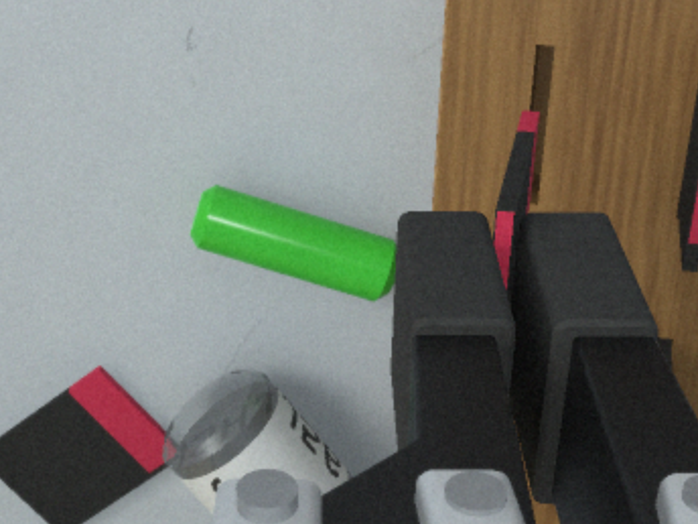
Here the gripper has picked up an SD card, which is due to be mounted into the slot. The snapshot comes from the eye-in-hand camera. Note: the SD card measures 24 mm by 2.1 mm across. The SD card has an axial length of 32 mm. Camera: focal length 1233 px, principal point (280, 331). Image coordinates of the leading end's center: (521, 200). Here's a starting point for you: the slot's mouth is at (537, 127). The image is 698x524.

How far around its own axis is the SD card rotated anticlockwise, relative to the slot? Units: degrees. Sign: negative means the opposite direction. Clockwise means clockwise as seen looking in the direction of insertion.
0
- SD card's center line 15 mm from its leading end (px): (510, 248)
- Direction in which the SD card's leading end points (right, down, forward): [0.25, -0.47, 0.85]
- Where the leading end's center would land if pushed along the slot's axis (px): (537, 127)
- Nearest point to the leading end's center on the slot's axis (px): (521, 200)
